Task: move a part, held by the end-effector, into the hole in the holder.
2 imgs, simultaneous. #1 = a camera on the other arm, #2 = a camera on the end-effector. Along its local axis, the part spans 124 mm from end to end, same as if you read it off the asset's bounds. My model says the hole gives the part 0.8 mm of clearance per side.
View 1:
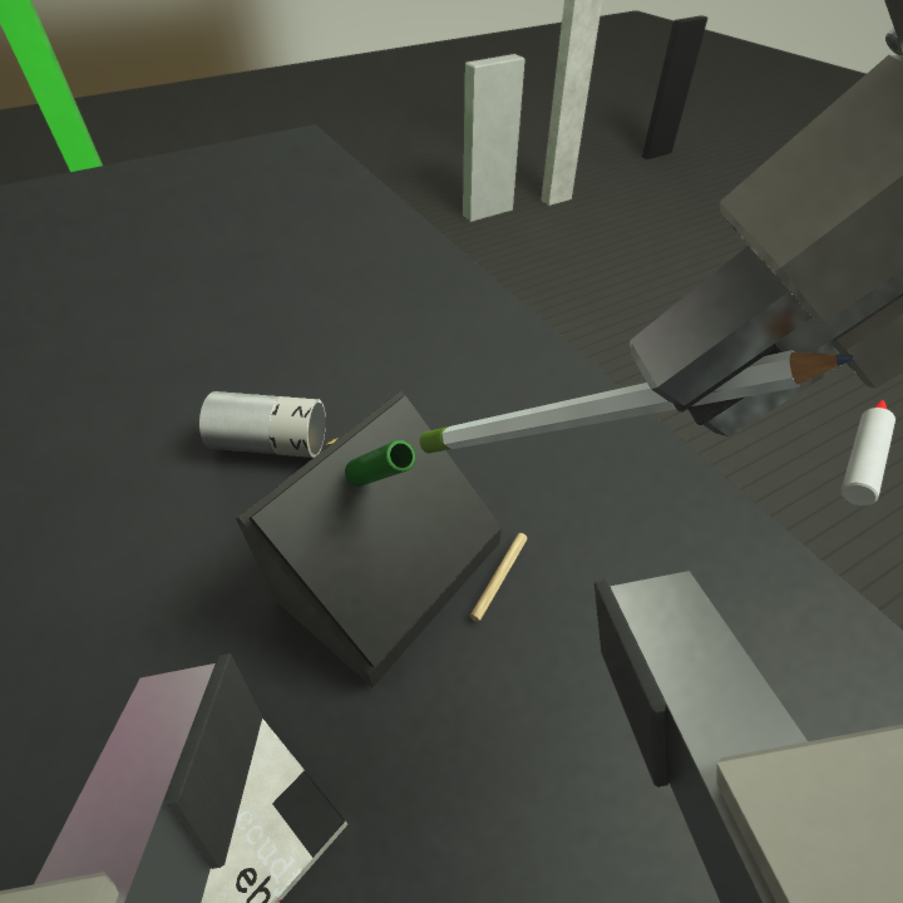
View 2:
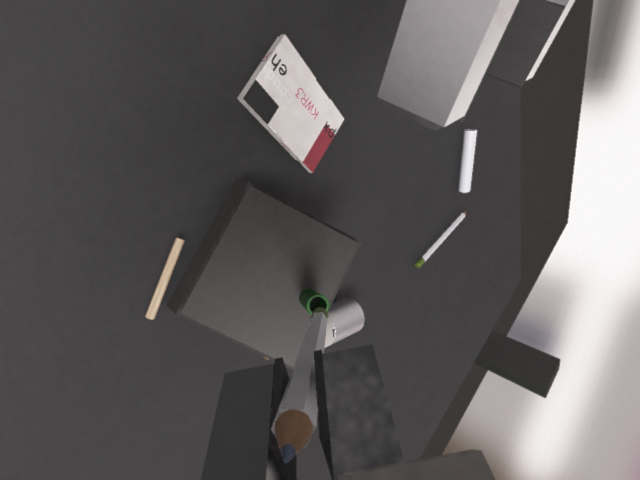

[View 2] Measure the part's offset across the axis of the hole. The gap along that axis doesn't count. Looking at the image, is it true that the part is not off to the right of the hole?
Yes
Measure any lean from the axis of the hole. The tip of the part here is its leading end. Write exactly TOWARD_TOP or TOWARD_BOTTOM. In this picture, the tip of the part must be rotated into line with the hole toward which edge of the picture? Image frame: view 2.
TOWARD_BOTTOM
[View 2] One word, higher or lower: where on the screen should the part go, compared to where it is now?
higher
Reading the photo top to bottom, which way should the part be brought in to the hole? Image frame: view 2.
Toward the top
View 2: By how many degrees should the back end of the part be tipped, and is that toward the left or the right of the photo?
11°, toward the right.
